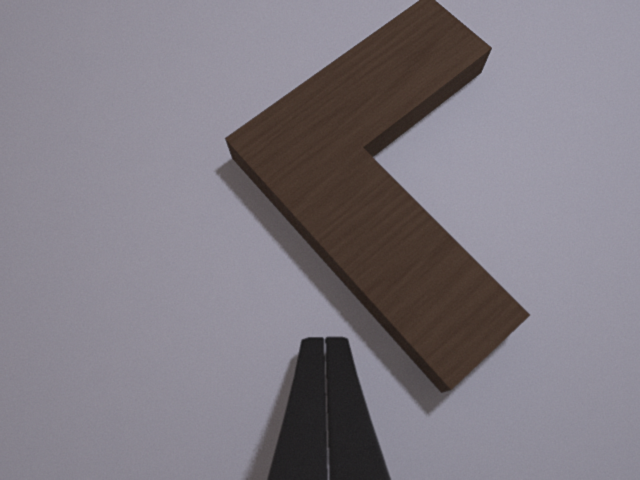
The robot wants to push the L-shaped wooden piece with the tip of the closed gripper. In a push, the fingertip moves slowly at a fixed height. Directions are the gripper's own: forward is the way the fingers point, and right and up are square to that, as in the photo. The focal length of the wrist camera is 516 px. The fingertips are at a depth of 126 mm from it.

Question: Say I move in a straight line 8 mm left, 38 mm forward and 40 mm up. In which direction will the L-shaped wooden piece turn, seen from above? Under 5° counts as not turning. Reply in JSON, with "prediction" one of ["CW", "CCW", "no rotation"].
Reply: {"prediction": "CW"}

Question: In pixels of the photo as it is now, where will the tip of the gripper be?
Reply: (292, 145)

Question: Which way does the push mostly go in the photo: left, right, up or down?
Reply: up

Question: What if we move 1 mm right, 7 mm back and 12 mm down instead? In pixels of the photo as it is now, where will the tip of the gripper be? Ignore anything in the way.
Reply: (332, 401)
